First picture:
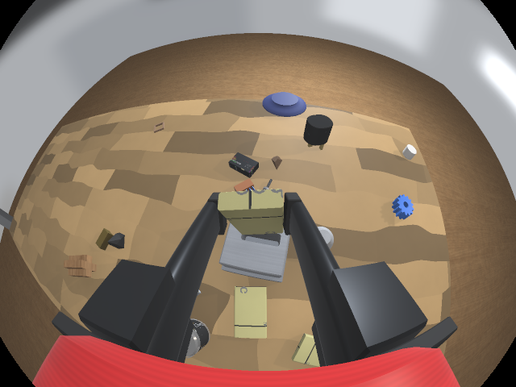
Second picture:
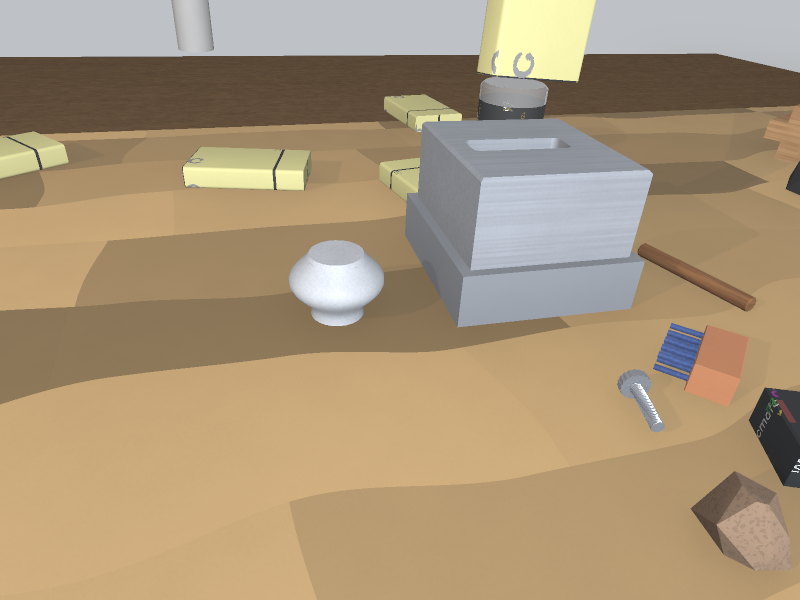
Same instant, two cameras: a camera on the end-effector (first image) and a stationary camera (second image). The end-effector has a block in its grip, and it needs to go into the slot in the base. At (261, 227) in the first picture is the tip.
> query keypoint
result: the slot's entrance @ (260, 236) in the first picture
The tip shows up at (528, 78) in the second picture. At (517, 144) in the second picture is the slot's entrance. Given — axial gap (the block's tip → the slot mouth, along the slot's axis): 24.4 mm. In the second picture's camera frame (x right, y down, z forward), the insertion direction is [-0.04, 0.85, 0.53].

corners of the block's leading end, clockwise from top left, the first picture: (241, 222), (282, 220), (283, 233), (240, 234)
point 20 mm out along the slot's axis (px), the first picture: (260, 231)
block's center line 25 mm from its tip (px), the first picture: (258, 219)
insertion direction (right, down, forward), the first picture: [0.03, 0.49, 0.87]
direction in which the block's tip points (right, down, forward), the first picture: [0.13, 0.42, 0.90]
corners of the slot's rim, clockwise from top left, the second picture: (463, 140), (557, 137), (573, 147), (475, 151)
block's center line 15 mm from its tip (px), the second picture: (536, 31)
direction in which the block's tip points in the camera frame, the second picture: [-0.10, 0.90, 0.43]
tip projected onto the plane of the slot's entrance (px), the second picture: (517, 145)
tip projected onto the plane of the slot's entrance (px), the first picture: (262, 235)

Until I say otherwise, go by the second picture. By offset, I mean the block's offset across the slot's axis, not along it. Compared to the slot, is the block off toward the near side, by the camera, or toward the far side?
Toward the near side, 2 mm.

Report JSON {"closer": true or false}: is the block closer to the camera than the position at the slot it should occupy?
{"closer": true}

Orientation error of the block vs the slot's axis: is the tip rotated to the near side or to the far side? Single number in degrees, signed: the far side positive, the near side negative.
-6.6

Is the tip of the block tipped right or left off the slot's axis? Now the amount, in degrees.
2.0° left

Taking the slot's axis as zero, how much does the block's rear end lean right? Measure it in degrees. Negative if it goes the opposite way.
2.0

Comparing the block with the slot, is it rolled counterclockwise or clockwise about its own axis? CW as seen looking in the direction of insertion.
counterclockwise

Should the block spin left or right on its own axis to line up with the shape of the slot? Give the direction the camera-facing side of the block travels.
left

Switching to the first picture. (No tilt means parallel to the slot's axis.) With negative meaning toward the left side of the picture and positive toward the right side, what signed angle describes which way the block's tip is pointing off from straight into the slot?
+5.8°

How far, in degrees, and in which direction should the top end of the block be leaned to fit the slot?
5.8° to the right
